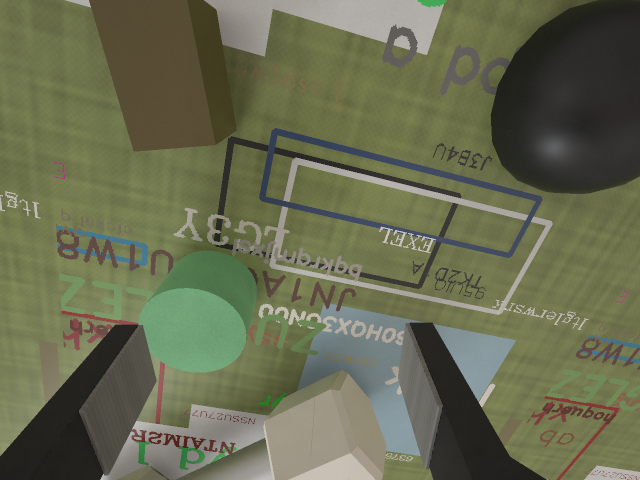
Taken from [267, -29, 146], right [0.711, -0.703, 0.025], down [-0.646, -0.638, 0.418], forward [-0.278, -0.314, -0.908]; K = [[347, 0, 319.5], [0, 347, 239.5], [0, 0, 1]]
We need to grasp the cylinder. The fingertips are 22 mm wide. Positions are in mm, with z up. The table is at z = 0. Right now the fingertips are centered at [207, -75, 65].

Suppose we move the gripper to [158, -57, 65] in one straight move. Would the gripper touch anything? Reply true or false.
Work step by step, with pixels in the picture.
Path of the gripper's tip: [277, 352] to [133, 407]
Height above the table: 65 mm to 65 mm
Nothing is in the way.
Answer: false

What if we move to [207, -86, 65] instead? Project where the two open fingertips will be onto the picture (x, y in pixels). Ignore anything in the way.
[181, 373] and [423, 370]

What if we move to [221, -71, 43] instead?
[190, 278] and [408, 278]
